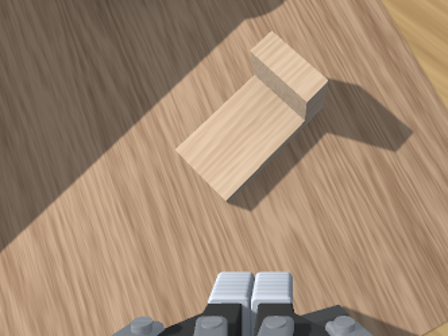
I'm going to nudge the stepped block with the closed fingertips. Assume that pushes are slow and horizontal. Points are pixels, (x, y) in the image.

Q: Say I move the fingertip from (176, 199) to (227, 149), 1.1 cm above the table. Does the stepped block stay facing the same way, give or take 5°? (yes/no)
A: yes
